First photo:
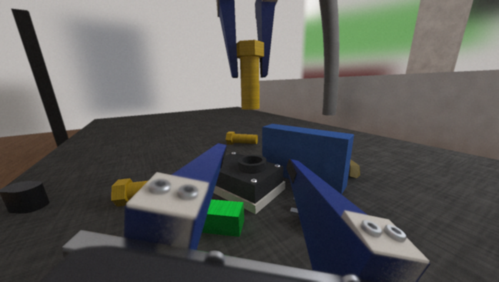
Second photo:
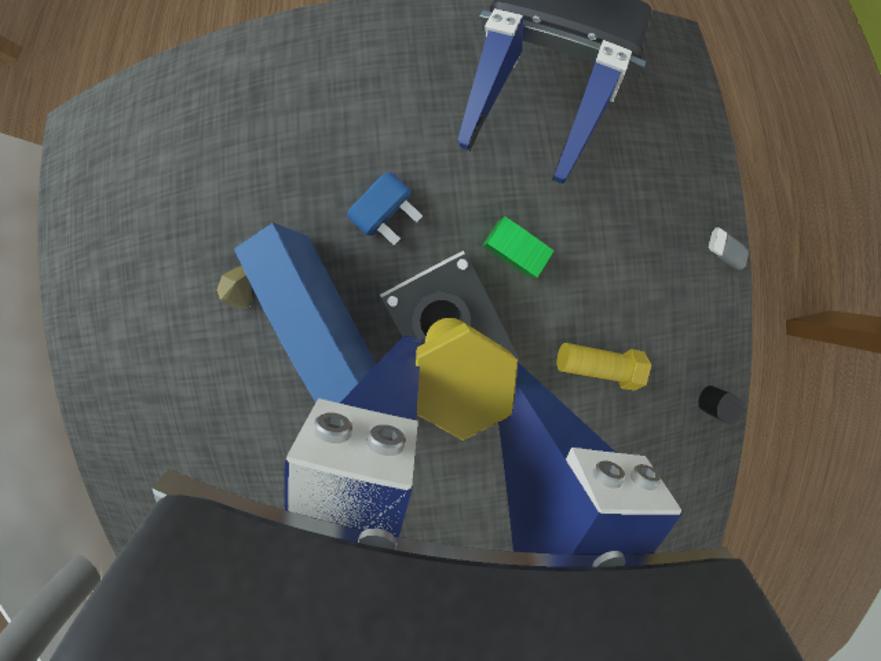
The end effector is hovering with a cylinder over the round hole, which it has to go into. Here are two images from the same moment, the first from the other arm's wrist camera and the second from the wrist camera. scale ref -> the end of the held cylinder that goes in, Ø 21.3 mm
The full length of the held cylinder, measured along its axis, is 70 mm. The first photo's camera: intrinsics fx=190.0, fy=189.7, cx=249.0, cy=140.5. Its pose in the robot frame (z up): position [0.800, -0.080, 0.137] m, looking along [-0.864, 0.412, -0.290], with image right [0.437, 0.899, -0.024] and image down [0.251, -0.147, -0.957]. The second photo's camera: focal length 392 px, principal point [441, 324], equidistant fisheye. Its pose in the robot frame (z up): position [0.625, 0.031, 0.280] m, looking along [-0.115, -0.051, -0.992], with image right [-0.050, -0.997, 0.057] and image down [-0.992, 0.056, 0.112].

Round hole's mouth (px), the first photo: [252, 159]
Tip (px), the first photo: [250, 108]
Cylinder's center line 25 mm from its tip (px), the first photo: [250, 86]
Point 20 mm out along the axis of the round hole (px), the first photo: [251, 144]
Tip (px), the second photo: [449, 341]
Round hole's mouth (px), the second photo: [441, 321]
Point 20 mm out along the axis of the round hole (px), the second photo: [443, 325]
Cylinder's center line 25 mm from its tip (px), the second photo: [453, 353]
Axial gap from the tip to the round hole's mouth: 64 mm
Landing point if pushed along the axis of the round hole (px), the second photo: [441, 325]
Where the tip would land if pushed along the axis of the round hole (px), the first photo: [251, 159]
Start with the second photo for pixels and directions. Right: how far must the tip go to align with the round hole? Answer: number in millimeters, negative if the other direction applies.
0
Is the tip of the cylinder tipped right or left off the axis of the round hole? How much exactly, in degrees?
Right, 1°
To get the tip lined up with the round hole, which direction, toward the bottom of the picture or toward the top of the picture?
Up
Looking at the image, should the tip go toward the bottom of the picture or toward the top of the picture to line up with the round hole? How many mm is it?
Up, 2 mm
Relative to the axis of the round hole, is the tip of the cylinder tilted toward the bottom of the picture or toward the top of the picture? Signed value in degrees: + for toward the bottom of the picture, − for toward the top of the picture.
-1
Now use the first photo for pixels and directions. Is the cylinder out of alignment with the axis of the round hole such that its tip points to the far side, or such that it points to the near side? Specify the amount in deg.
Near side, 1°
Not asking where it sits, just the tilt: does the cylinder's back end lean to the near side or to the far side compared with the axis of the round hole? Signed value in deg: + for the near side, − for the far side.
-1
